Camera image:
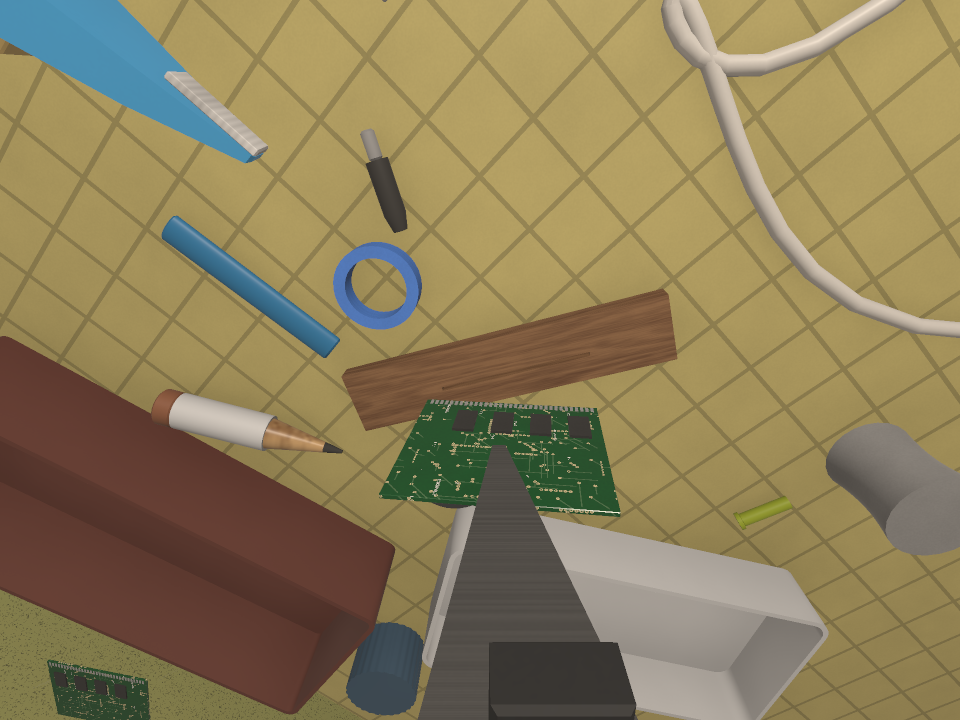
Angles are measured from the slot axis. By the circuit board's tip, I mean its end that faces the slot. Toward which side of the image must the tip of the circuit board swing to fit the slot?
Left

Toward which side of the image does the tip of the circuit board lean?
Right

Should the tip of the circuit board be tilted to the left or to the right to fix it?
The tip should be tilted to the left.

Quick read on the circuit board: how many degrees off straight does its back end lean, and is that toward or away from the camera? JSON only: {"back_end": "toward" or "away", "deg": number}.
{"back_end": "toward", "deg": 4}

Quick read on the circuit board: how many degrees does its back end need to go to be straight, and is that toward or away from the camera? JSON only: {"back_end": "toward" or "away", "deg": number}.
{"back_end": "away", "deg": 4}

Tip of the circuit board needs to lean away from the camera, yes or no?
No

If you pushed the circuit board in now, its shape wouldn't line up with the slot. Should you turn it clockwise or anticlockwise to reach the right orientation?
Turn it anticlockwise.

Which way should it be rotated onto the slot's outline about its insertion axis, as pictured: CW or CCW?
CCW

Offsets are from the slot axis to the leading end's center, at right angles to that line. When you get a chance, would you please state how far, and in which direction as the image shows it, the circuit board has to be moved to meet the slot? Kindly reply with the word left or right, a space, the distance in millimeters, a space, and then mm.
right 1.9 mm

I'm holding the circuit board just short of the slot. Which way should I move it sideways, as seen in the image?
Right.

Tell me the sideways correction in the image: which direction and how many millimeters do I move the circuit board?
Right, 1.9 mm

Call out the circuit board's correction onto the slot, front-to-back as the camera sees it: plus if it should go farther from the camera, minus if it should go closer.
-2.6 mm
